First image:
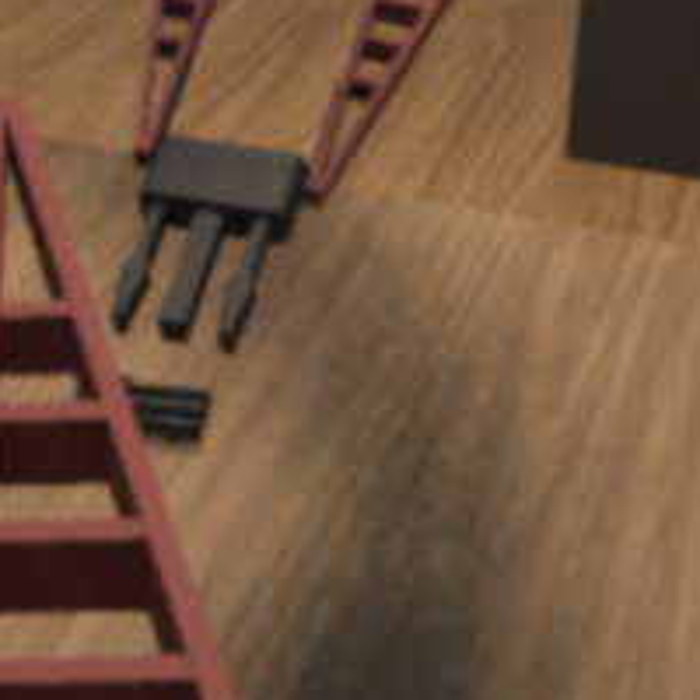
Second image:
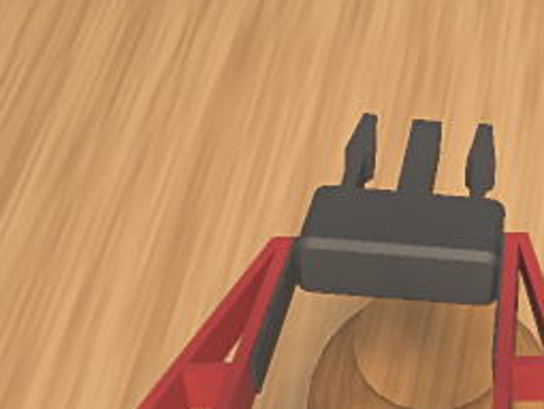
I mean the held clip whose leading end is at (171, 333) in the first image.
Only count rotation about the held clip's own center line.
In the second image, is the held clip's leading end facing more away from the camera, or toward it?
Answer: away
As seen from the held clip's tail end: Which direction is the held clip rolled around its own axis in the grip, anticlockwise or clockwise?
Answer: clockwise
